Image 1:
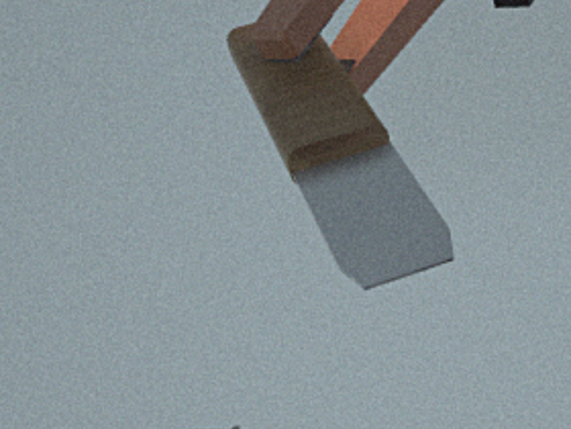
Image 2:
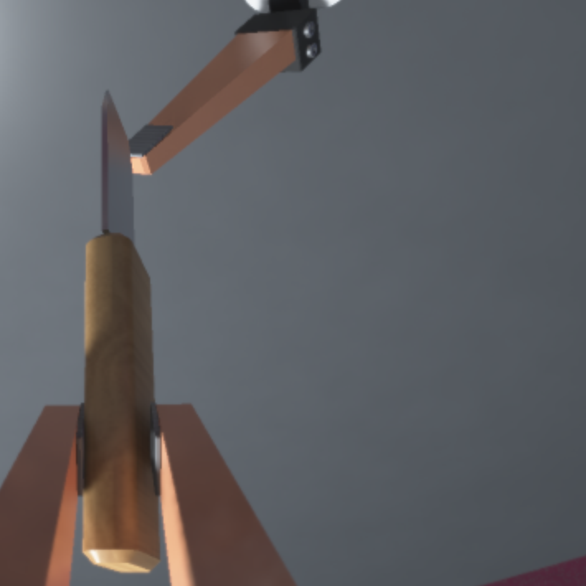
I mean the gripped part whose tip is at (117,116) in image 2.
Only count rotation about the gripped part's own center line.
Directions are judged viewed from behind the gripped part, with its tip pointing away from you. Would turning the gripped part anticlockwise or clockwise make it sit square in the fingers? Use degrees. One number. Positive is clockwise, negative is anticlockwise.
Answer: 16
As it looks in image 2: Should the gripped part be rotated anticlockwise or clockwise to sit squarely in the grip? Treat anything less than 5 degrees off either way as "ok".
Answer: Clockwise
